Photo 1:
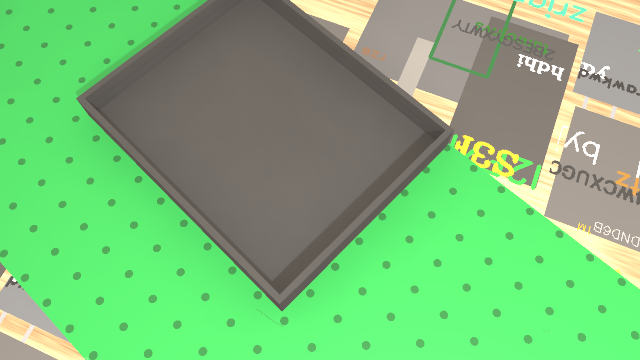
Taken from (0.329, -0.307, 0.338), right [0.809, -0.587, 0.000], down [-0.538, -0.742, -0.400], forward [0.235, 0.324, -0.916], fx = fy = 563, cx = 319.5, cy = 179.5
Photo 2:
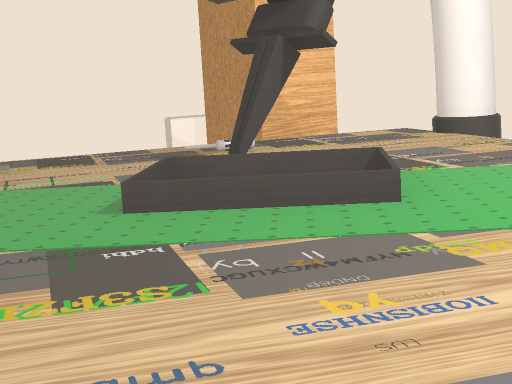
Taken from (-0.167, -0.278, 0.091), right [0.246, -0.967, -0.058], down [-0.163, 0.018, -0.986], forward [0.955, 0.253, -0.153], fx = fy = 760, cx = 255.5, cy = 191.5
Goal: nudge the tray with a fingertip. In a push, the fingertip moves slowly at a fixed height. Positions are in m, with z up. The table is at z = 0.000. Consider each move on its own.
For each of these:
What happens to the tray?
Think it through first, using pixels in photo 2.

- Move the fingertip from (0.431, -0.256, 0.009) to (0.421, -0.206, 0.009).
Center of mass: (267, 183)
Path: (425, 170) to (359, 174)
Looking along the push, its line passes 0.001 m left of the center of mass.
That leaves almost no lever to turn it.
Answer: It slides along with almost no turn.

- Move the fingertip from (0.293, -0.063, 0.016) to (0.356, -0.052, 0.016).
Center of mass: (267, 183)
Path: (120, 196) to (142, 182)
Looking along the push, its line passes 0.090 m left of the center of mass.
Pushing on the left turns it clockwise.
Answer: It slides, and turns clockwise by about 15° (seen from above).

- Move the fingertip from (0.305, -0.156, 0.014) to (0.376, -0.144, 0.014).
Center of mass: (267, 183)
Path: (260, 194) to (268, 178)
Looking along the push, its line passes 0.003 m right of the center of mass.
That leaves almost no lever to turn it.
Answer: It slides along with almost no turn.

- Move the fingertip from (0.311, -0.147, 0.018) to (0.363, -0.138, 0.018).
Center of mass: (267, 183)
Path: (249, 187) to (256, 176)
Looking along the push, its line passes 0.004 m left of the center of mass.
That leaves almost no lever to turn it.
Answer: It slides along with almost no turn.

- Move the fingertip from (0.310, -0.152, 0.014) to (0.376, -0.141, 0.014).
Center of mass: (267, 183)
Path: (256, 192) to (263, 177)
The line of the push goes through the center of mass.
That leaves almost no lever to turn it.
Answer: It slides along with almost no turn.

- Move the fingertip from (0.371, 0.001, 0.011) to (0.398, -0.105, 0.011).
Center of mass: (267, 183)
Path: (87, 187) to (226, 179)
Looking along the push, its line passes 0.001 m right of the center of mass.
That leaves almost no lever to turn it.
Answer: It slides along with almost no turn.
